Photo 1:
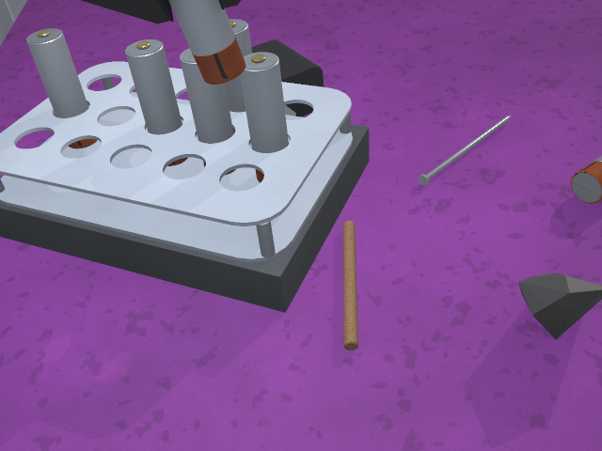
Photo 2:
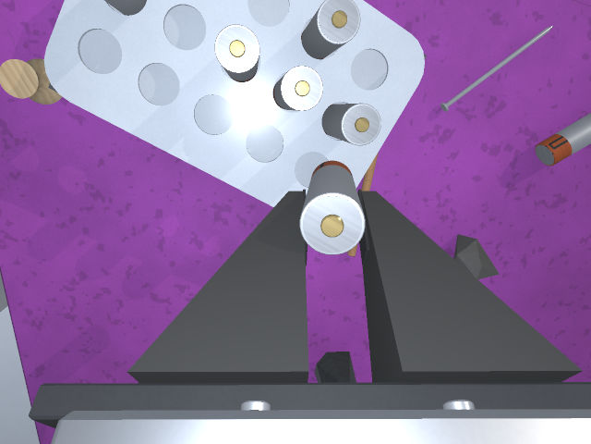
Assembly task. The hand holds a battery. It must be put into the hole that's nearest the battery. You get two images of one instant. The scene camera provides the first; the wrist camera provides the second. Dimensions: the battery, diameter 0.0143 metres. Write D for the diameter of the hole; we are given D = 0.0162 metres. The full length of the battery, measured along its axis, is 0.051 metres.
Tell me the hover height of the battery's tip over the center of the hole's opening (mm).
39.7 mm
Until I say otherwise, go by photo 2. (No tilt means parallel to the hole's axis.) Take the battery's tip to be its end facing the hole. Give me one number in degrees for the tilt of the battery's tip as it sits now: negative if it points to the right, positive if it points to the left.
-11.4°
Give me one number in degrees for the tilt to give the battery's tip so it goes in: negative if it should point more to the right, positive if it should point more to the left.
+11.4°
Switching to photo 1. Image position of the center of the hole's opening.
(241, 177)
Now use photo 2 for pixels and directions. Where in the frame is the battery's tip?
(331, 181)
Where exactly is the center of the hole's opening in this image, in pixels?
(312, 170)
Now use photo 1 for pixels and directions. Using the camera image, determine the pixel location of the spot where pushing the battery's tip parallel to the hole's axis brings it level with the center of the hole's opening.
(243, 173)
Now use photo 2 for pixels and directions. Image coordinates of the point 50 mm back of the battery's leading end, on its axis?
(332, 225)
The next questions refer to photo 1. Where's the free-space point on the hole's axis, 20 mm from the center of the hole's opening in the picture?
(233, 129)
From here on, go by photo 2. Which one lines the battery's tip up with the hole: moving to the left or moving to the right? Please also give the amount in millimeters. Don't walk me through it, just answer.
Left, 0.6 mm
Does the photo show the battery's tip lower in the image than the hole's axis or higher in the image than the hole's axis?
Higher
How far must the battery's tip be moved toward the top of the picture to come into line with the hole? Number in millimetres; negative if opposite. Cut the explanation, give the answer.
-2.4
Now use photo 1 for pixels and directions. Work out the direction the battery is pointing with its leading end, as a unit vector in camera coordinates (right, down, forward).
[0.28, 0.71, 0.65]
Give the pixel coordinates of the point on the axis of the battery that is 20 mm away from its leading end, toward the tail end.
(201, 14)
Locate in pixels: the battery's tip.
(225, 72)
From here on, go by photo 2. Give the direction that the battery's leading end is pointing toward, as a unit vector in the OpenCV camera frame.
[0.09, -0.29, 0.95]
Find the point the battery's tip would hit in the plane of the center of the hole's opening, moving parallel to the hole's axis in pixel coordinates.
(314, 164)
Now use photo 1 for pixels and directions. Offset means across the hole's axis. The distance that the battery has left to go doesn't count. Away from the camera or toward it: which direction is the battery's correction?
Toward the camera.
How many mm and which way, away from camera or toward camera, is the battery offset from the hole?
2.4 mm away from the camera.
